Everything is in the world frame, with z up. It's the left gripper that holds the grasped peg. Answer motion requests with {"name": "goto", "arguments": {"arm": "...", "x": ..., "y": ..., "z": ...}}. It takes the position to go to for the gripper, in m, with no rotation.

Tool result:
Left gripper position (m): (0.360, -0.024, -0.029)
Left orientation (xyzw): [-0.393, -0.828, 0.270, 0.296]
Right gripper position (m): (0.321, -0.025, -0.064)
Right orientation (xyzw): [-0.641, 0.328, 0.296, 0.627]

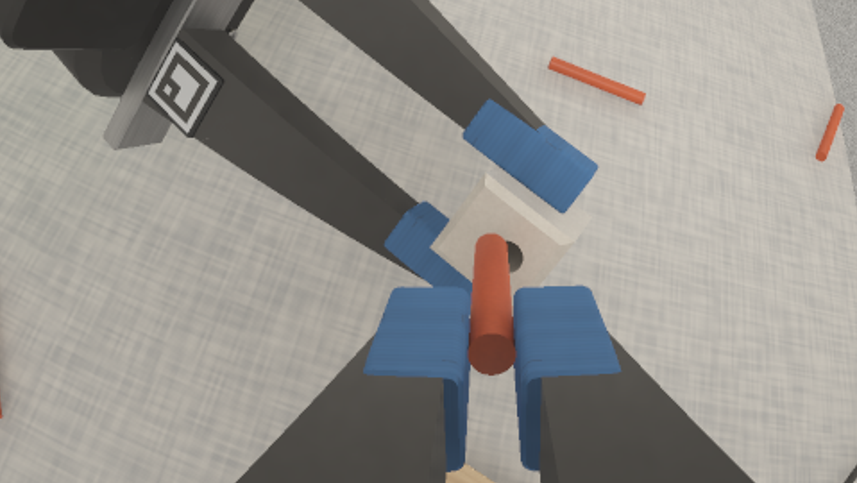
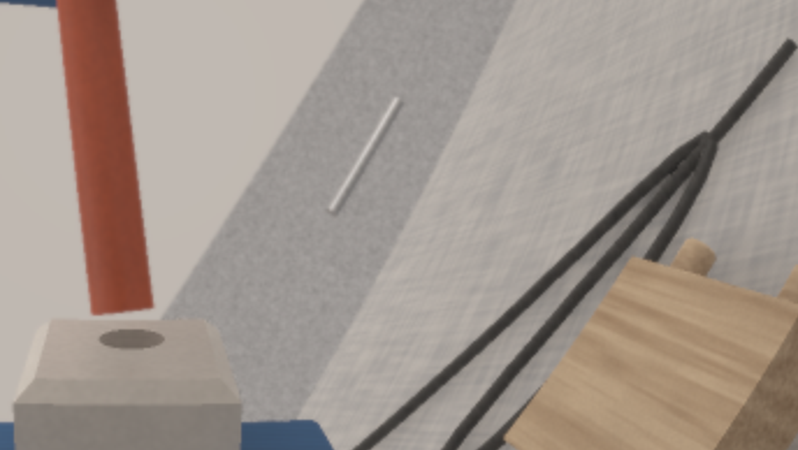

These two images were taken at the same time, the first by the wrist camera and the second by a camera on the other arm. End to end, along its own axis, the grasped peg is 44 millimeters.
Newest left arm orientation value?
[-0.393, -0.828, 0.270, 0.296]

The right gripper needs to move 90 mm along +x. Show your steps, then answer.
Now at (0.321, -0.025, -0.064)
Move by (0.090, 0.000, 0.000)
x: 0.321 + 0.090 = 0.411
y: -0.025 + 0.000 = -0.025
z: -0.064 + 0.000 = -0.064
Answer: {"name": "goto", "arguments": {"arm": "right", "x": 0.411, "y": -0.025, "z": -0.064}}
